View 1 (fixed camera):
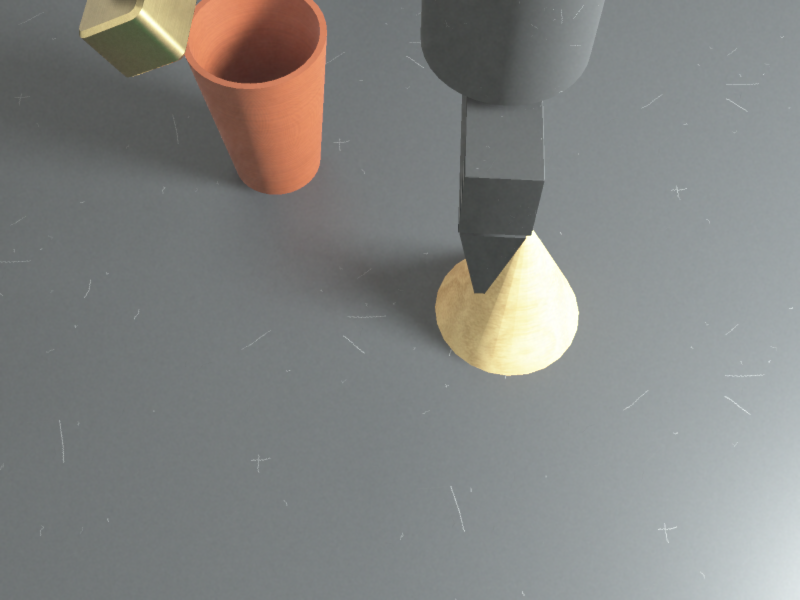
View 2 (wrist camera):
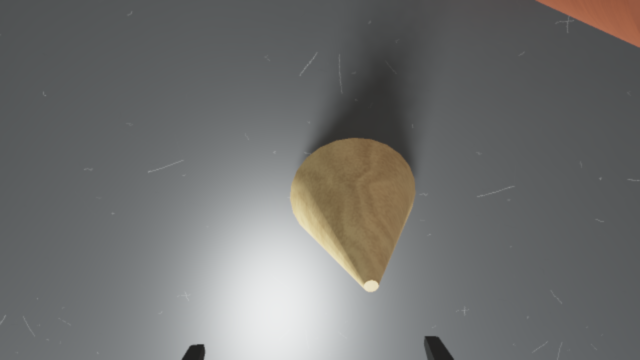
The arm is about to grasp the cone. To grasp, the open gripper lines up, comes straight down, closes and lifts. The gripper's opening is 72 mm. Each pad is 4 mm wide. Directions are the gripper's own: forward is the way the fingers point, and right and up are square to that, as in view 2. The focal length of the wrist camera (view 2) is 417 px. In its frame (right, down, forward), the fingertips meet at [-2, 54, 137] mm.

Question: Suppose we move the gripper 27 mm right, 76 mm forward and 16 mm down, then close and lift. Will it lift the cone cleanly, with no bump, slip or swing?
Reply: No.
